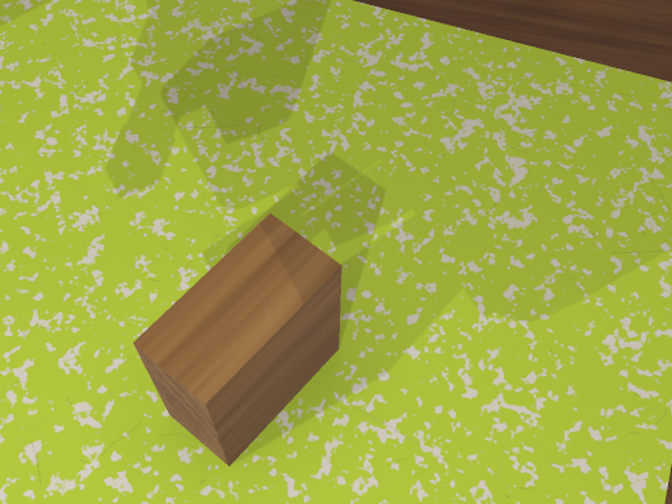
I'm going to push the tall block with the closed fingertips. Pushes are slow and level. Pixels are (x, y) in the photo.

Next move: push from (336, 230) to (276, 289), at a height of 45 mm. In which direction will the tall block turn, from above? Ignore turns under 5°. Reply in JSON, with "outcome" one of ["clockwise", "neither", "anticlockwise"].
{"outcome": "neither"}
